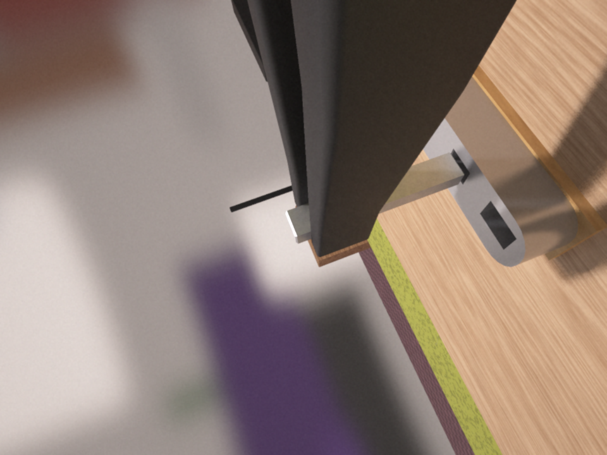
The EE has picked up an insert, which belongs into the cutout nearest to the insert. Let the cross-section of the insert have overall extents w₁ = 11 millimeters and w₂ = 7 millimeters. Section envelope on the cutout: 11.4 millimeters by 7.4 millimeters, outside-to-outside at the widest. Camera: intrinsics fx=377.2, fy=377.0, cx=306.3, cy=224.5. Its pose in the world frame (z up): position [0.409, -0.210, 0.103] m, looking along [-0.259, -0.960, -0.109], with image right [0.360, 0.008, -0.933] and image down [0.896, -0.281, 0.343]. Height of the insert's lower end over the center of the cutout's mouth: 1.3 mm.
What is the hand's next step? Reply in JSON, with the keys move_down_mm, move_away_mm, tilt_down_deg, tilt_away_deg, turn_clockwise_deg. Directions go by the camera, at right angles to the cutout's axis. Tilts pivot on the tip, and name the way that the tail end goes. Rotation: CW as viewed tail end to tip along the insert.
{"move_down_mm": 0.0, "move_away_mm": 0.0, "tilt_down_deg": 0, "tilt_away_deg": 0, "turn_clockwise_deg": 0}
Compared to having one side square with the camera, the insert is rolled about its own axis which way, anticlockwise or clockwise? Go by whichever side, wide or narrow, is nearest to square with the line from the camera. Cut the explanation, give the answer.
Anticlockwise
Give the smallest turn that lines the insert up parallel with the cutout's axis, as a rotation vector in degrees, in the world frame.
[0, 0, 0]
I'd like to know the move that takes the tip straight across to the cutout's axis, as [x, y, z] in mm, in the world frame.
[0.0, 0.0, 0.0]
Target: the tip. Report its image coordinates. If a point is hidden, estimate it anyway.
(455, 167)
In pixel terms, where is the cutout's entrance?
(458, 166)
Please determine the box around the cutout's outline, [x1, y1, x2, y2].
[447, 149, 469, 183]
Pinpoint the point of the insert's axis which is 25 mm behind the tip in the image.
(396, 189)
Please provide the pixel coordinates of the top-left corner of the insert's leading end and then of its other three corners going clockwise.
(451, 153), (464, 173), (459, 181), (446, 162)
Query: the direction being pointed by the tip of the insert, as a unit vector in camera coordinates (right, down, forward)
[0.93, -0.34, 0.11]
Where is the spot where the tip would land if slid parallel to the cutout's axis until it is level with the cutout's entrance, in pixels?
(458, 166)
